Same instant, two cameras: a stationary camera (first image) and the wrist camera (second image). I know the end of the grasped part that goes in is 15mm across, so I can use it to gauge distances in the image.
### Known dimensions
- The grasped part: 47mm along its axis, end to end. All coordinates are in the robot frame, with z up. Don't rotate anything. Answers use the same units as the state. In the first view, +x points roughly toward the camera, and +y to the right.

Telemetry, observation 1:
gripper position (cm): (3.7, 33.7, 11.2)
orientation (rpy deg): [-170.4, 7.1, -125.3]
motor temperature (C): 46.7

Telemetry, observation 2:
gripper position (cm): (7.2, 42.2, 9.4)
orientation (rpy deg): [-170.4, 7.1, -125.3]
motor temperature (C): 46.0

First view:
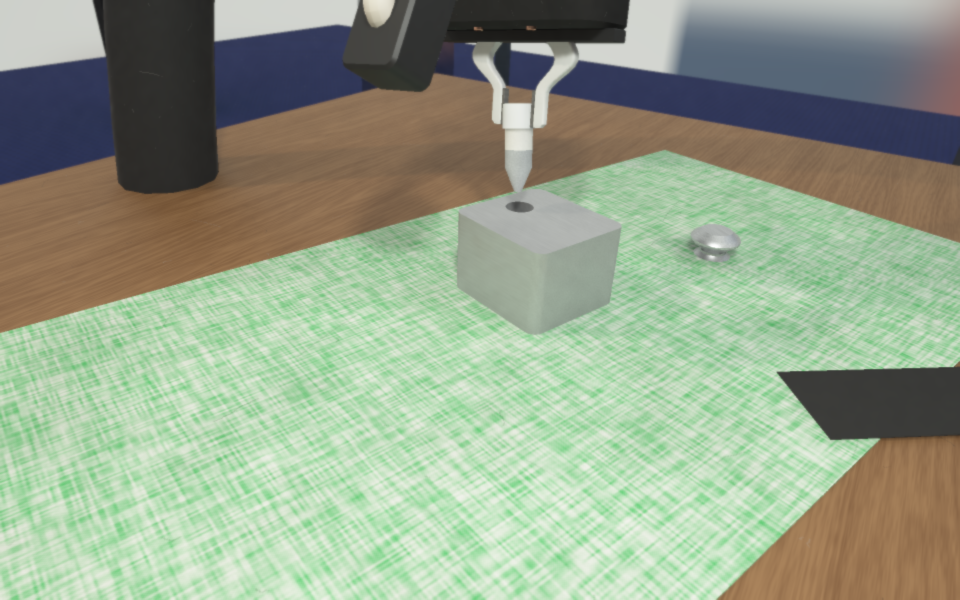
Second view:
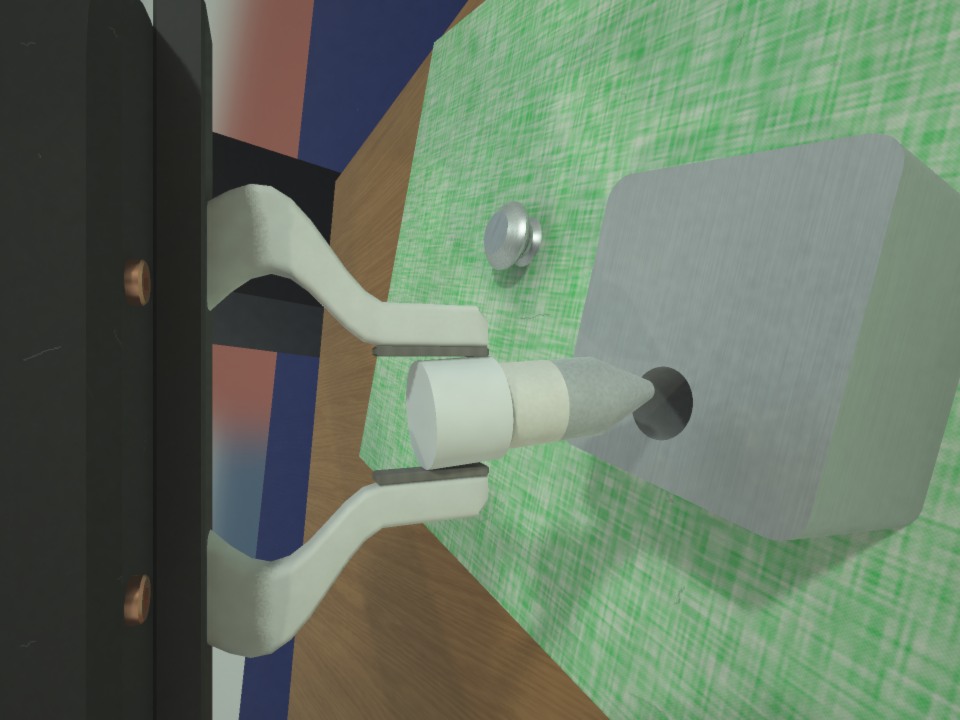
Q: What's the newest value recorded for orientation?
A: [-170.4, 7.1, -125.3]
